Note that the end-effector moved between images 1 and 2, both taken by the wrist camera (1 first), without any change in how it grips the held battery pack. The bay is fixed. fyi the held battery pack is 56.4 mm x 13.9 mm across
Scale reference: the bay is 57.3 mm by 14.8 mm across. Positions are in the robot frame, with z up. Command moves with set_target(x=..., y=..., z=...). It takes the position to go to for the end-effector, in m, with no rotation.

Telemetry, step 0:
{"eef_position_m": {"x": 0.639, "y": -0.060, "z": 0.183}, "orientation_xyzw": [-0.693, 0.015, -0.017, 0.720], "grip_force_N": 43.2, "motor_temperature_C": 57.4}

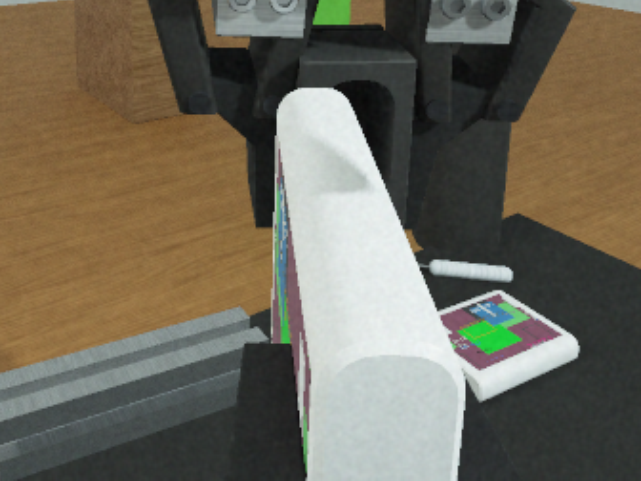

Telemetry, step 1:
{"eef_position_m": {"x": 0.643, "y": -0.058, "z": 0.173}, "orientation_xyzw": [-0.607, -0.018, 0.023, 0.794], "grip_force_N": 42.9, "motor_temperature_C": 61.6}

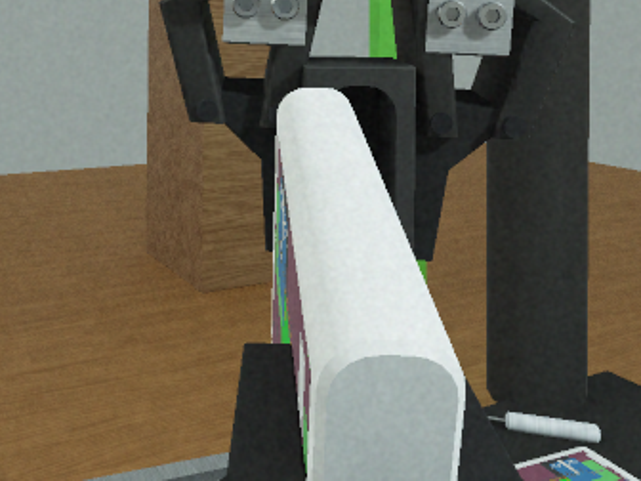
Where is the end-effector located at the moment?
{"x": 0.643, "y": -0.058, "z": 0.173}

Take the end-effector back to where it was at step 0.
set_target(x=0.639, y=-0.060, z=0.183)
